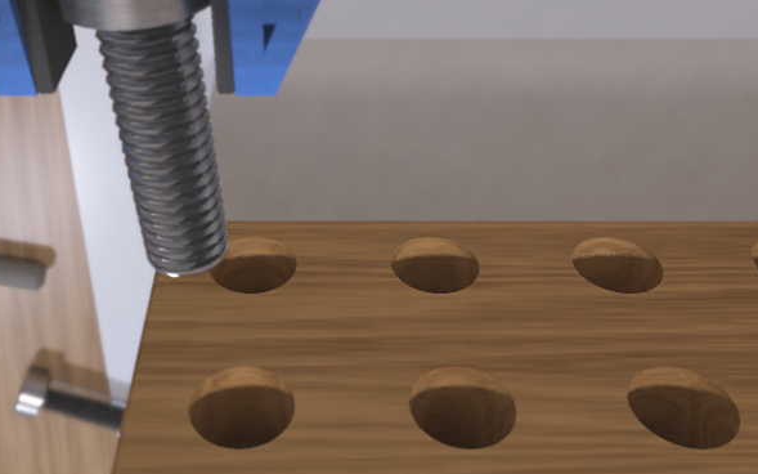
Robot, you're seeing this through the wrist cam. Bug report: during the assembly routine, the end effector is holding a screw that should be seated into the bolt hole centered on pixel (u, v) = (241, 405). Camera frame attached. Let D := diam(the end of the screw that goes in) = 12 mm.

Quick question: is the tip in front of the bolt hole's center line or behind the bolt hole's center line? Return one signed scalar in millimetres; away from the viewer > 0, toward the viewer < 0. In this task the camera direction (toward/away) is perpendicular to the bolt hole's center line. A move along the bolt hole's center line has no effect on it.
22.9
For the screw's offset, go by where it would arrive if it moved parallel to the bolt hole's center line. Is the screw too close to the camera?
No.
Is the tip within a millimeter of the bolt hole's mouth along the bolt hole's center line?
no
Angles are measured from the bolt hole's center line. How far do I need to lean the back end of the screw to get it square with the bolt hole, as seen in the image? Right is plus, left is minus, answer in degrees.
3°
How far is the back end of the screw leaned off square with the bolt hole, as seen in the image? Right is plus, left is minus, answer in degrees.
-3°
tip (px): (188, 252)
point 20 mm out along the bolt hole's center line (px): (233, 287)
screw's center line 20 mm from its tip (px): (165, 129)
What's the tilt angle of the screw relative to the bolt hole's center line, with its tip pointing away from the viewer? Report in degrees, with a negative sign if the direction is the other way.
-1
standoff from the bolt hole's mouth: 7.3 mm
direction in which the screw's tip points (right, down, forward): [0.06, 0.79, 0.61]
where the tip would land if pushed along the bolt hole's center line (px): (193, 290)
